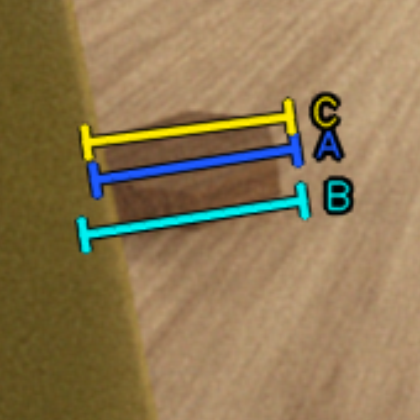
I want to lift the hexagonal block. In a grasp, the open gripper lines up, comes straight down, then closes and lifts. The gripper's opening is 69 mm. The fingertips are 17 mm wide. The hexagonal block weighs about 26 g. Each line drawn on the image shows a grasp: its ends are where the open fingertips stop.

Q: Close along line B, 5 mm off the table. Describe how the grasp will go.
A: A finger catches its edge, and pushes it aside.
